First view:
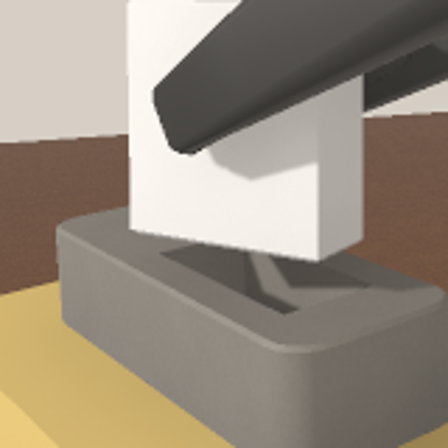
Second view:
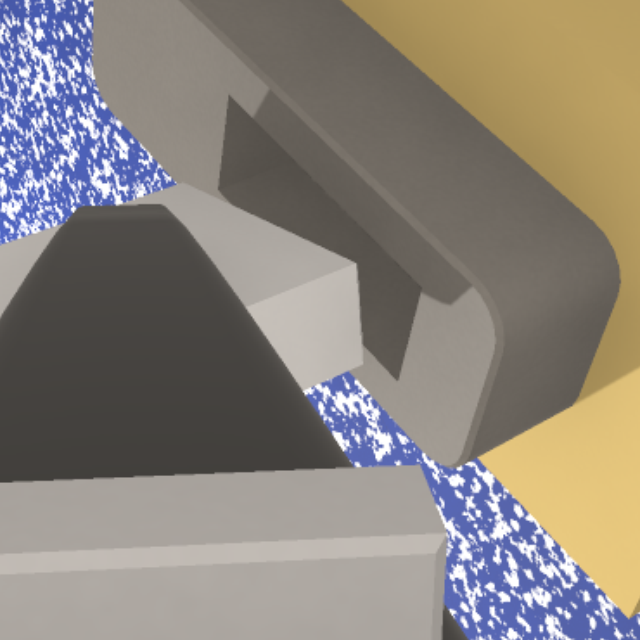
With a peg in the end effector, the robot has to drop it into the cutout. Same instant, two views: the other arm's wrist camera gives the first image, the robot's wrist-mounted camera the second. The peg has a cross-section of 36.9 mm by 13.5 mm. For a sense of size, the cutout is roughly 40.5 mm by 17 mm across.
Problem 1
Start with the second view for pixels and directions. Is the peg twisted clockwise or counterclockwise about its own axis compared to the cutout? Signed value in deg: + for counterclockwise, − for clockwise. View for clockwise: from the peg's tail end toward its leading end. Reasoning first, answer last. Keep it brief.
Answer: Across its leading end, its midline runs from [268, 223] to [276, 308]
Matched to the cutout, that would run from [279, 231] to [265, 299]
So it's rolled about 23° counterclockwise
=> 23

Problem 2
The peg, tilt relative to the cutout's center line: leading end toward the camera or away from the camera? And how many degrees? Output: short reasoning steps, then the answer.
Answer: If it were straight, the peg would be seen about 62° from end-on
It's seen about 60° from end-on
Its tail end leans 62 - 60 = 2° toward the camera, so its leading end points away from the camera
=> away, 2°

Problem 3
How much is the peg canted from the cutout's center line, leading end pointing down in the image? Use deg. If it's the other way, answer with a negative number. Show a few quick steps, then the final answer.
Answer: Leading end at [272, 266]
10 mm back along its center line: [207, 291]
If it were straight, that would be at [207, 294]
The difference has a component of 2.4 px up in the image
At about 8.03 px/mm, that's 2.4 / 8.03 = 0.3 mm
Its tail end leans asin(0.3 / 10) = 2° that way, so its leading end points down in the image
=> 2

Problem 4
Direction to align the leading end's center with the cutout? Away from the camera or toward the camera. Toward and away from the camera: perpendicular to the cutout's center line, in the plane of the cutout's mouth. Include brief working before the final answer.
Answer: The second view: leading end at [272, 266], cutout at [311, 234]
The first view: leading end at [245, 238], cutout at [260, 268]
Let g be the gap along the axis, d the offset away from the second view's camera, and s the offset downward in the second view
s ≈ 1.8 mm
In the second view it looks 6.1 mm out along the axis: 0.87 g + 0.5 d = 6.1
In the first view it looks -2.2 mm across the axis (right is positive): -0.99 d - 0.12 s = -2.2
Solving: g = 5.9 mm, d = 2.0 mm
=> toward

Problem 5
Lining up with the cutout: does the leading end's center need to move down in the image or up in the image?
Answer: up

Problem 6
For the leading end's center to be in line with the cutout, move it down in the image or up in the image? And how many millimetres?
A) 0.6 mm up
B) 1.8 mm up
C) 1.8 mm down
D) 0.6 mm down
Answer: B

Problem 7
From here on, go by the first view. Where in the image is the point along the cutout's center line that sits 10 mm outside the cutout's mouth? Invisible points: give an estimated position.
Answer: [257, 210]

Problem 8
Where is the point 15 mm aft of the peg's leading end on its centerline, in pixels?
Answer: [244, 148]

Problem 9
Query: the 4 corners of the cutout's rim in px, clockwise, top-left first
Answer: [158, 253], [242, 232], [374, 285], [283, 314]

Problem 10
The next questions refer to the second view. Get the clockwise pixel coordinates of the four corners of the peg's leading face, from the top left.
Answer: [191, 187], [357, 264], [363, 355], [200, 267]

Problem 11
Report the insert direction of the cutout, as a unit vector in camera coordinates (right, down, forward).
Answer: [0.81, -0.35, 0.47]

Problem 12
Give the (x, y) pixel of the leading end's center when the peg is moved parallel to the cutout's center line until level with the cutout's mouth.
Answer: [309, 250]

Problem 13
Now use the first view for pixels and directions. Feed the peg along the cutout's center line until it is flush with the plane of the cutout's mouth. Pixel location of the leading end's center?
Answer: [246, 272]
